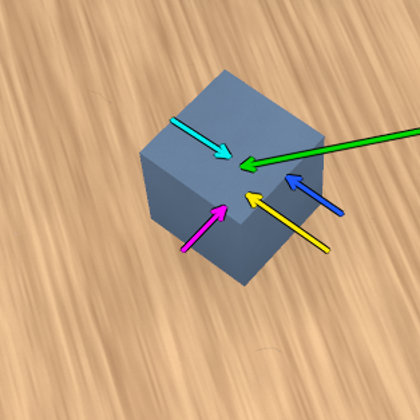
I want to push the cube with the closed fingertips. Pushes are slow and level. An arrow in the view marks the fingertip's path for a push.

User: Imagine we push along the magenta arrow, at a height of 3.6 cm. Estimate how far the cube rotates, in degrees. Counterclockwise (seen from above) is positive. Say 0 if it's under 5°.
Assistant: 8
